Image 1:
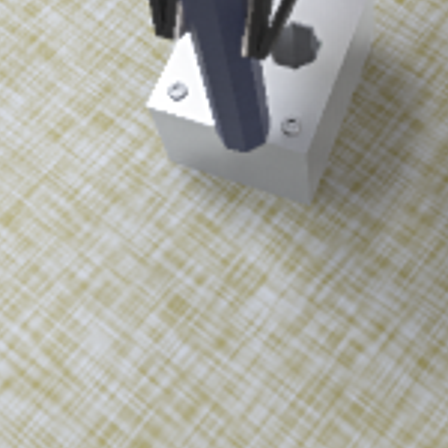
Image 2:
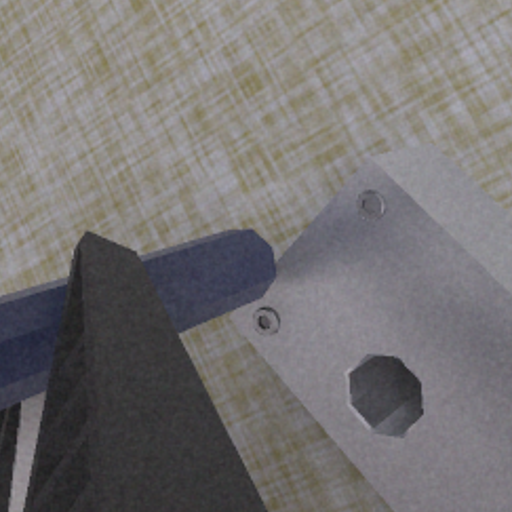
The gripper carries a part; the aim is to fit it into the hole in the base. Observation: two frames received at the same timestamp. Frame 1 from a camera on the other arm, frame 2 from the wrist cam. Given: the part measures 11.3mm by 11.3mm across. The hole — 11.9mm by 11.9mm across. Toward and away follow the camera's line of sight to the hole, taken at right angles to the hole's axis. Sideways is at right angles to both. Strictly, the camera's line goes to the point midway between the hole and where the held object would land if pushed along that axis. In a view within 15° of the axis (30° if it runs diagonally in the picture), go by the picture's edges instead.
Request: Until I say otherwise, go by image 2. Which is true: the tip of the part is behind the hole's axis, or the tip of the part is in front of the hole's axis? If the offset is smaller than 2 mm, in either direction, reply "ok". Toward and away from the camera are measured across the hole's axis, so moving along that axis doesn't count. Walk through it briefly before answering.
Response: Image 2: tip at (244, 263), hole at (384, 394)
Image 1: tip at (243, 128), hole at (293, 45)
Let g be the gap along the axis, d the offset away from image 2's camera, and s the offset downward in image 2
s ≈ -27.7 mm
In image 2 it looks 5.3 mm out along the axis: 0.46 g + 0.88 d + 0.16 s = 5.3
In image 1 it looks -17.4 mm out along the axis: 0.53 g - 0.55 d + 0.65 s = -17.4
Solving: g = 8.2 mm, d = 6.8 mm
=> Behind
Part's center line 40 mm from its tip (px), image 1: (222, 30)
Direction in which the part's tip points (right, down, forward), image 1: [0.01, 0.43, 0.90]
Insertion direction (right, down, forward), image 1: [0.01, 0.43, 0.90]
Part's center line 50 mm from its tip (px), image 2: (53, 331)
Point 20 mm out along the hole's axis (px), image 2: (333, 433)
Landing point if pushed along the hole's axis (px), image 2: (266, 255)
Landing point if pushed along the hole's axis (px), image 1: (247, 144)
